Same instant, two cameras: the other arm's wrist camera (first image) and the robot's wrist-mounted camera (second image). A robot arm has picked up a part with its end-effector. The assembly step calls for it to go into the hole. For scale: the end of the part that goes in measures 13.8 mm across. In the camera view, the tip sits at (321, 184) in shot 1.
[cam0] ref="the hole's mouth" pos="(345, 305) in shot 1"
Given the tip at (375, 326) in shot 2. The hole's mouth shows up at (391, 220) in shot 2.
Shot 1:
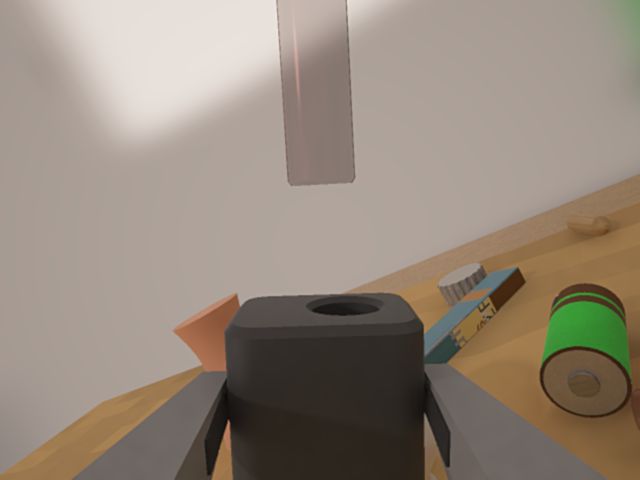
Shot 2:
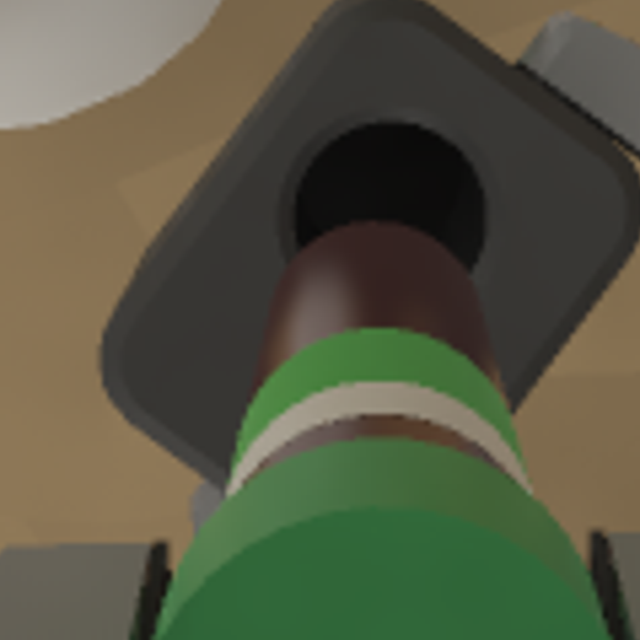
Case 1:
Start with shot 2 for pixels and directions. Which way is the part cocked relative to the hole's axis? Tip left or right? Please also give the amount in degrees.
1 degree right
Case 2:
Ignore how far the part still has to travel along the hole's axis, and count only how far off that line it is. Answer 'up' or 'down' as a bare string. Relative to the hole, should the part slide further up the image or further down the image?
up
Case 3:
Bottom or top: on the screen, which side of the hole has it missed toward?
bottom
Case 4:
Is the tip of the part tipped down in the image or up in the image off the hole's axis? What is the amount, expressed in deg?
1 degree up
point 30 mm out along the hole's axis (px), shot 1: (341, 161)
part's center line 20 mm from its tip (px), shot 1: (316, 83)
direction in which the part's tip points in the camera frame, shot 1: [0.06, 0.99, 0.12]
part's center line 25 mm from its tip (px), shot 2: (376, 403)
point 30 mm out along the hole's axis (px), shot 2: (404, 273)
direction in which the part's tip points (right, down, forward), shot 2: [-0.01, -0.03, 1.00]
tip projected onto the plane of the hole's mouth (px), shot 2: (367, 274)
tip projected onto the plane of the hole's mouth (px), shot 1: (325, 306)
